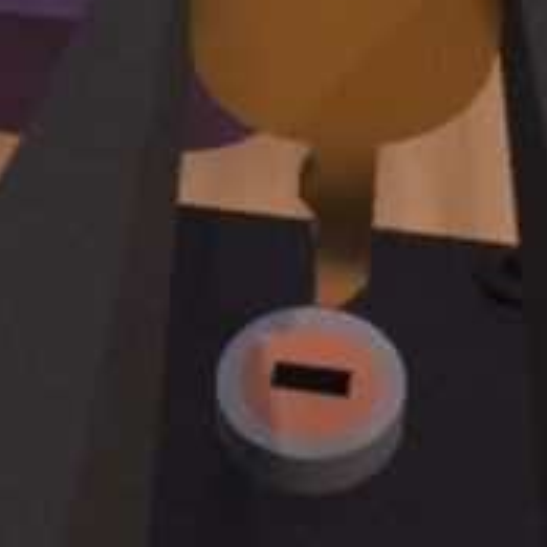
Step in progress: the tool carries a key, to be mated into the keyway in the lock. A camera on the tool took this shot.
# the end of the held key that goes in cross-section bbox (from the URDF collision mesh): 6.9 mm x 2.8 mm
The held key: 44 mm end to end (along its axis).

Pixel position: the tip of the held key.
(328, 295)
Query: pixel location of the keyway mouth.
(311, 379)
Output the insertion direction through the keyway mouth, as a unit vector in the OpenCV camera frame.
[-0.03, 0.82, 0.58]
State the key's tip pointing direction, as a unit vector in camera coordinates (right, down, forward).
[-0.05, 0.83, 0.55]
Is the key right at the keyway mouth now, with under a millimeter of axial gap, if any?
No
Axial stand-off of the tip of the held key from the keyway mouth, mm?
6 mm
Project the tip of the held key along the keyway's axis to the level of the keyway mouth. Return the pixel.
(326, 341)
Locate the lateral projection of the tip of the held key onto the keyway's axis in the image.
(312, 332)
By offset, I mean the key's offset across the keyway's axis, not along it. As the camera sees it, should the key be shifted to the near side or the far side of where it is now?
the near side
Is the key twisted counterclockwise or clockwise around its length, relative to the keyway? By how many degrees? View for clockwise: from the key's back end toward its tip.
Counterclockwise, 8°
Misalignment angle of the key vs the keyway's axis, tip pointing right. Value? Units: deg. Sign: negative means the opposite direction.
-1
